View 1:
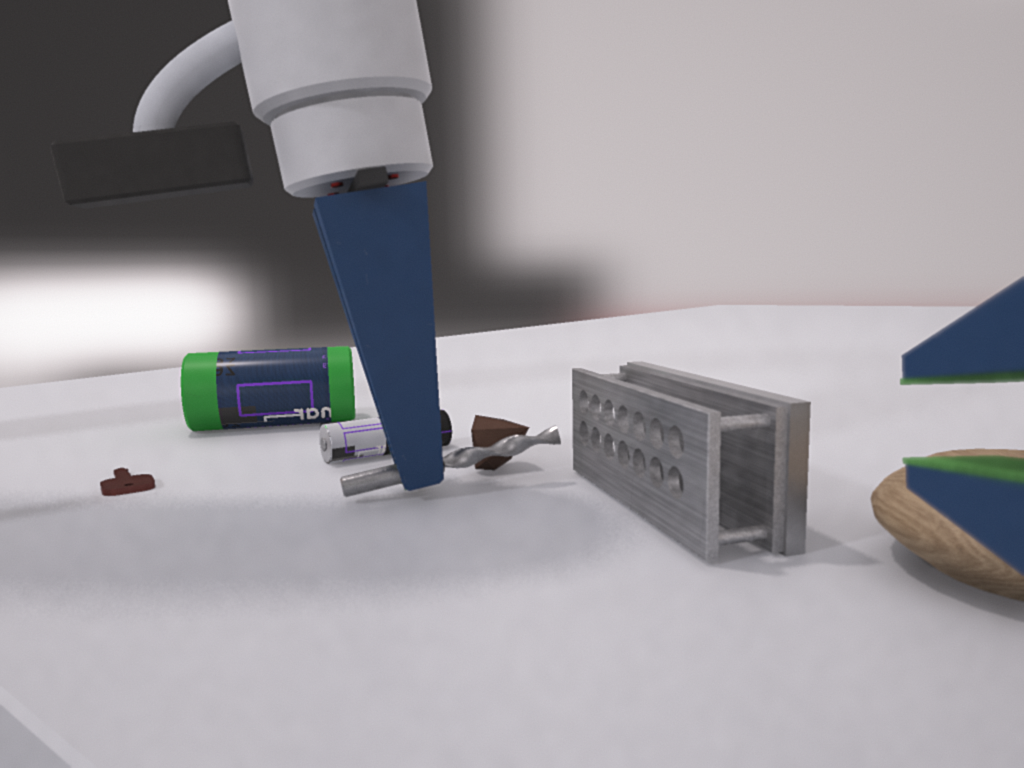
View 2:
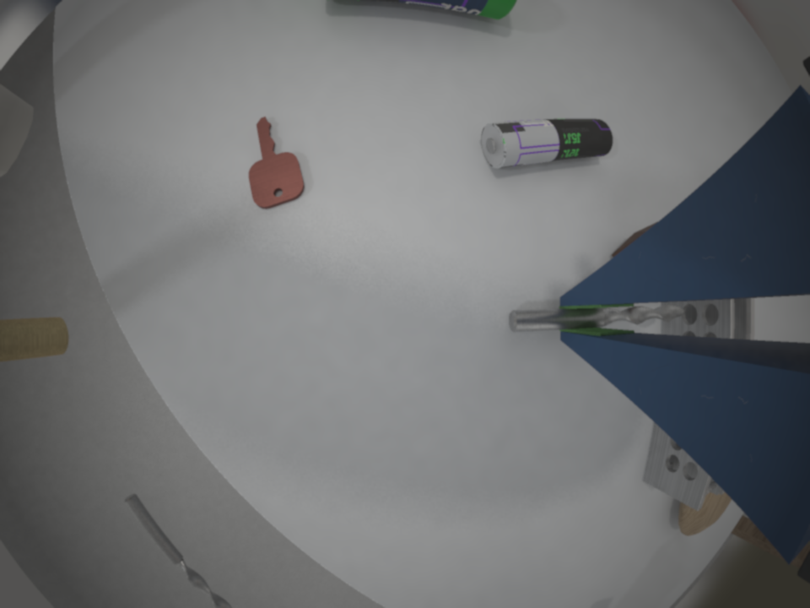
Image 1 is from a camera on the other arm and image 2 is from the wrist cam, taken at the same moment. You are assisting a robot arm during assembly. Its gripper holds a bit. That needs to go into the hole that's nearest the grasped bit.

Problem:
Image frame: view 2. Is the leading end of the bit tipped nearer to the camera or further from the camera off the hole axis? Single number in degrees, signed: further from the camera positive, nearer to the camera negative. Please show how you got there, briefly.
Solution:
If it were straight, the bit would be seen about 33° from end-on
It's seen about 42° from end-on
Its back end leans 42 - 33 = 9° further from the camera, so its leading end points nearer to the camera
Final answer: -9
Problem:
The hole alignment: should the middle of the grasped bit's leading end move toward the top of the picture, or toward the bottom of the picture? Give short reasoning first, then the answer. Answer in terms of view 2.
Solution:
Leading end at (678, 313), hole at (689, 314)
Gap along the axis ≈ 12.2 mm
Pushed straight in, it lands at (689, 312)
Its miss has a component of 2.5 px toward the top of the picture
Scale that way ≈ 1.82 px/mm
Offset = 2.5 / 1.82 = 1.4 mm
Final answer: down
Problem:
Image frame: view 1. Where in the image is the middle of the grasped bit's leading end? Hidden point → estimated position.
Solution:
(558, 434)
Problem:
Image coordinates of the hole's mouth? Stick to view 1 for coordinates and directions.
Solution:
(584, 433)
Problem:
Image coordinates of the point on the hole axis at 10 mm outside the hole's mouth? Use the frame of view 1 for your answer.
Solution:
(563, 435)
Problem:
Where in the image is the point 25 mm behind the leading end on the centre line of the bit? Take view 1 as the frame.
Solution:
(507, 447)
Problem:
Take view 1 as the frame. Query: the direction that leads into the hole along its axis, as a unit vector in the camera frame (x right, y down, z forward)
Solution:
[0.96, -0.06, 0.27]
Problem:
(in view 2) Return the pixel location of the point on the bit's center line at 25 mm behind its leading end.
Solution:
(647, 314)
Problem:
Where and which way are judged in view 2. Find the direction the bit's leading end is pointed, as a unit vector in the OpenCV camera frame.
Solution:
[1.00, -0.02, -0.02]
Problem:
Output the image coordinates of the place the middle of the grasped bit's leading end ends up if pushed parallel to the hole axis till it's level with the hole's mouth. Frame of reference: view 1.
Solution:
(582, 432)
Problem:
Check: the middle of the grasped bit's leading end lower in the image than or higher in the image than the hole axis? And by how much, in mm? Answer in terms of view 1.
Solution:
0.3 mm higher
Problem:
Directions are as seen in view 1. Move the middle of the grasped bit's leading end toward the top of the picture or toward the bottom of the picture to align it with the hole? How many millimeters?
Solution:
0.3 mm down
